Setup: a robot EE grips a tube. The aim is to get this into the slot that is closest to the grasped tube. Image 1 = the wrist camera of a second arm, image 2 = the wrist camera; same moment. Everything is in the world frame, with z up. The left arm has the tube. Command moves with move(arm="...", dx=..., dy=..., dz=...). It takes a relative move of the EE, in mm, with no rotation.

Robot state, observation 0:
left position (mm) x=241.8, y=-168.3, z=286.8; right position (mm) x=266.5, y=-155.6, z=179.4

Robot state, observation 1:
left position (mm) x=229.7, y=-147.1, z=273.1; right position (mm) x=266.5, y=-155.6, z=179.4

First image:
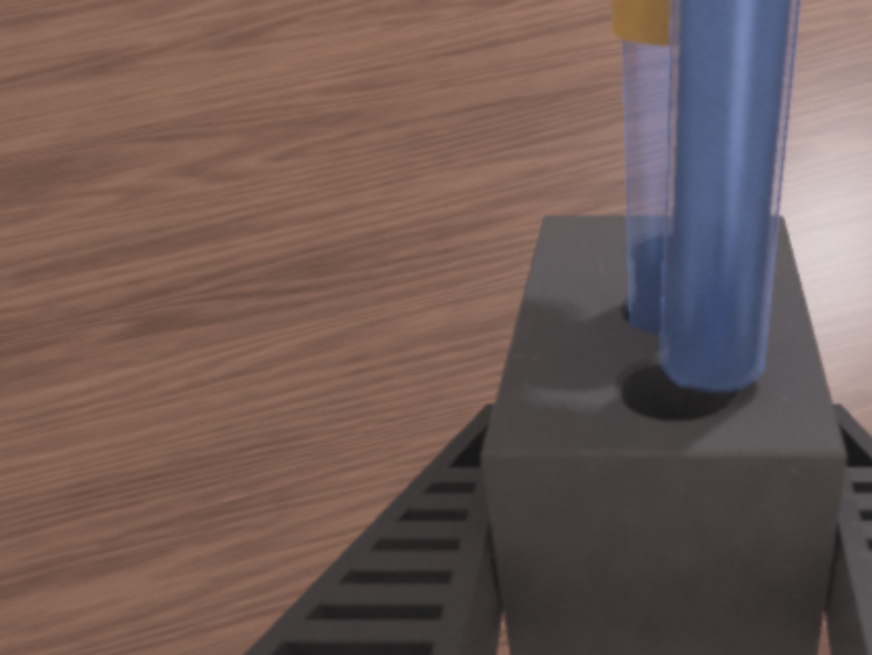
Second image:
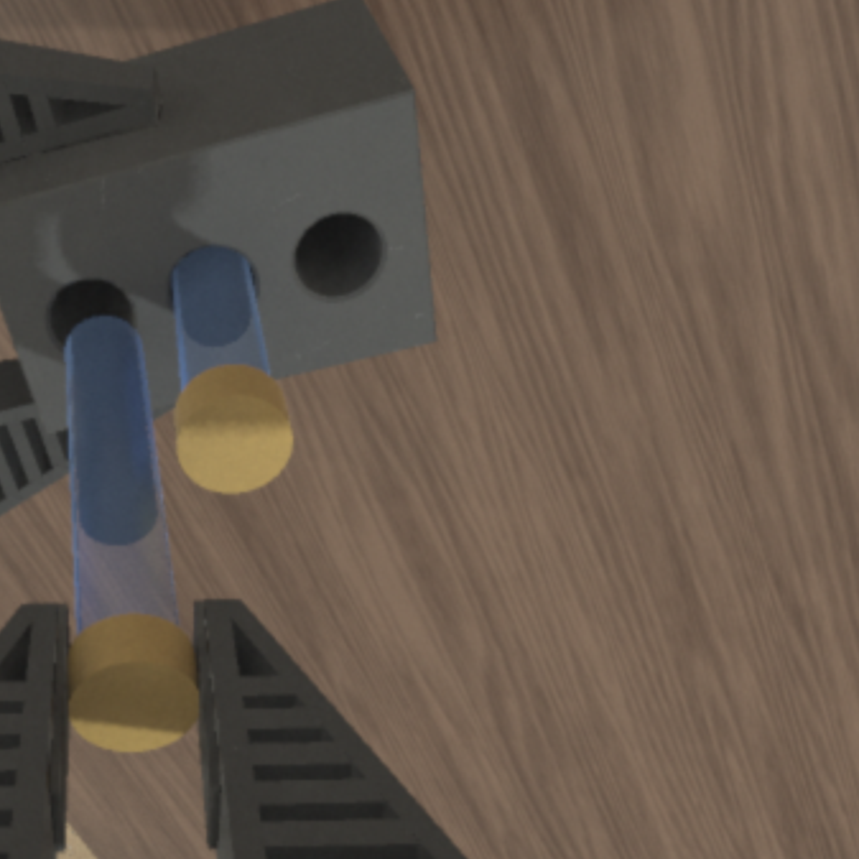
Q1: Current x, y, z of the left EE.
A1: x=229.7, y=-147.1, z=273.1

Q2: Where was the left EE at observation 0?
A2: x=241.8, y=-168.3, z=286.8

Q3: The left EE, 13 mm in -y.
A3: move(arm="left", dx=0.0, dy=-13.0, dz=0.0)
